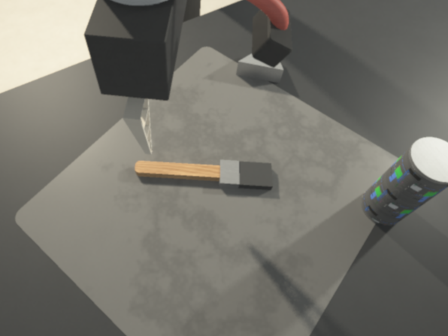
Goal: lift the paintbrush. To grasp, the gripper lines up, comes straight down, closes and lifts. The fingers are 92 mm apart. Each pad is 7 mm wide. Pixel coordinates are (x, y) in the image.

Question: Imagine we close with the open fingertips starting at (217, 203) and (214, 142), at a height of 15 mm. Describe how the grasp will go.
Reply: The fingers miss it, and close on air.
